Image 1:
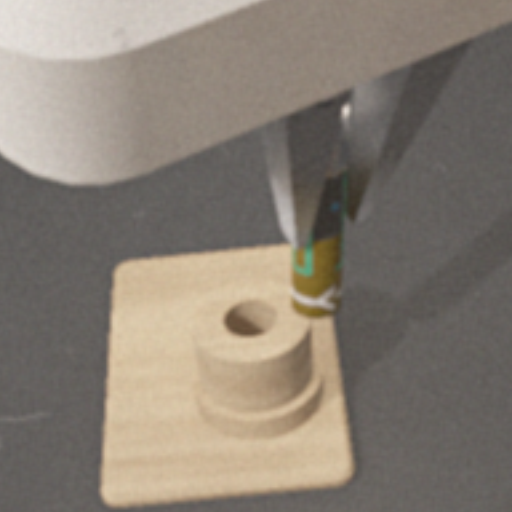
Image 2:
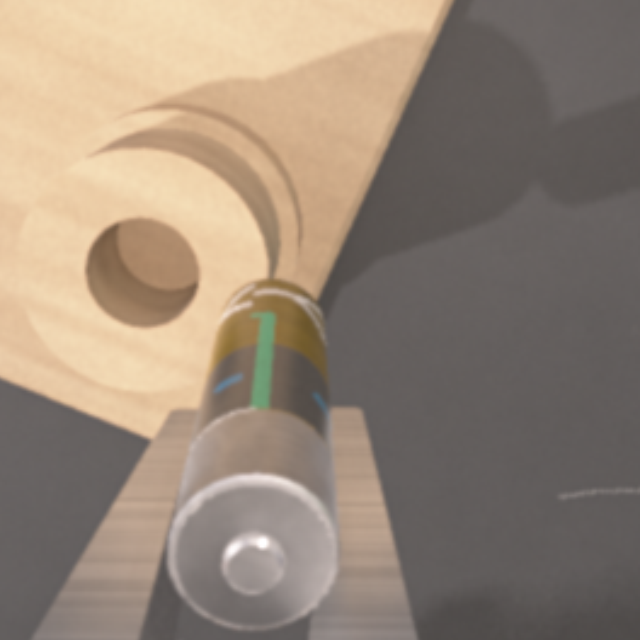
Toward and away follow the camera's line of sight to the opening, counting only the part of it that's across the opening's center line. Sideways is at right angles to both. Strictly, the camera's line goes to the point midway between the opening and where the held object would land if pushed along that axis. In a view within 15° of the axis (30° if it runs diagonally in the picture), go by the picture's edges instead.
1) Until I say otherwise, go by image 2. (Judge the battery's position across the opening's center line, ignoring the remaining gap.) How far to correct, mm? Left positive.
13.9 mm
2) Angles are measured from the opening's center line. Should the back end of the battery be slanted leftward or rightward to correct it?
It should be slanted leftward.
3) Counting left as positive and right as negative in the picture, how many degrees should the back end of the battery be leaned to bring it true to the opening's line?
3.4°
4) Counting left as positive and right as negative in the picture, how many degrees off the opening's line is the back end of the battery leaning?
-3.4°
